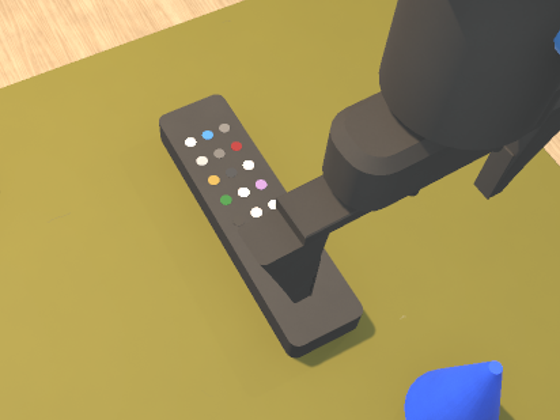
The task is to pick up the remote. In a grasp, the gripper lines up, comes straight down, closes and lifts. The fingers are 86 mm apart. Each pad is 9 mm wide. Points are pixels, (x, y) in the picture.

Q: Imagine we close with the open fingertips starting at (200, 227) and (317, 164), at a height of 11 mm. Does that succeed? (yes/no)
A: yes
